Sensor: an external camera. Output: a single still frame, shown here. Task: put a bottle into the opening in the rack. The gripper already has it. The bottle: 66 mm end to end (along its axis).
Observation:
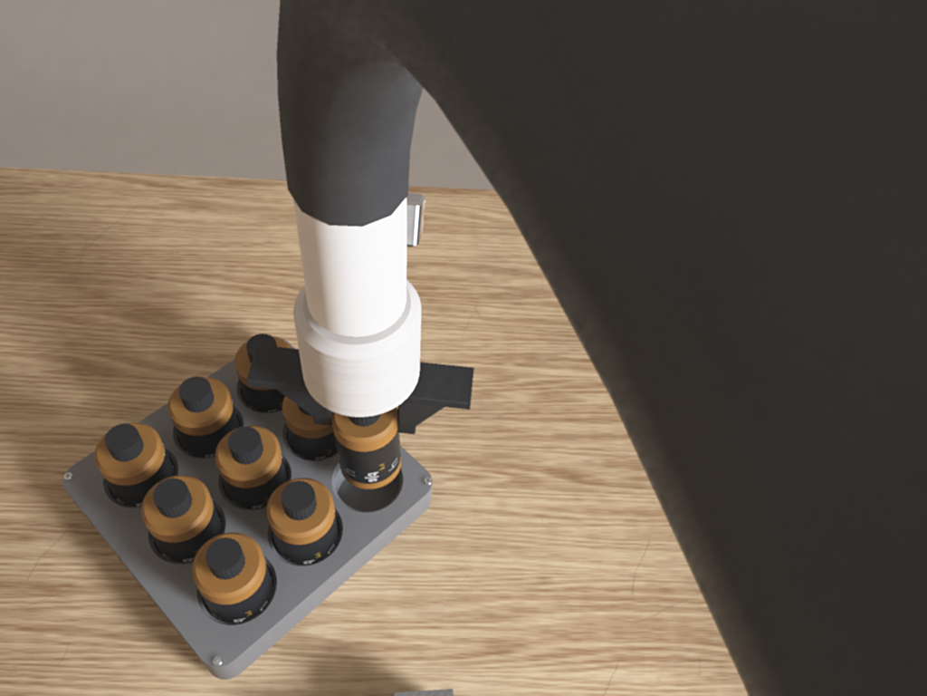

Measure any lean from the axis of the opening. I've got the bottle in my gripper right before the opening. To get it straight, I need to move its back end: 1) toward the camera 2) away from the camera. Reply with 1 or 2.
1

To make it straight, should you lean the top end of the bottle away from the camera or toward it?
toward

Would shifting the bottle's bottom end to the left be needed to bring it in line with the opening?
yes

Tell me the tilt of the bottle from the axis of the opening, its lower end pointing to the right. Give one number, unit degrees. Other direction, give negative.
2.0

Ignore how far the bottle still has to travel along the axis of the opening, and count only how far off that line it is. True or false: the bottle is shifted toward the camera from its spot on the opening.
False

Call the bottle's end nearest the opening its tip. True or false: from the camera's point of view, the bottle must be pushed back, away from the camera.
False
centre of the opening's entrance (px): (367, 480)
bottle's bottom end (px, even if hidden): (370, 463)
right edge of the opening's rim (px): (399, 477)
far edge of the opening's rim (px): (365, 452)
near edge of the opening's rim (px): (369, 509)
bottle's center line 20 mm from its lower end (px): (368, 446)
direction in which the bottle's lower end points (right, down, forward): [-0.02, 0.64, 0.77]
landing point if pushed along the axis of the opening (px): (371, 474)
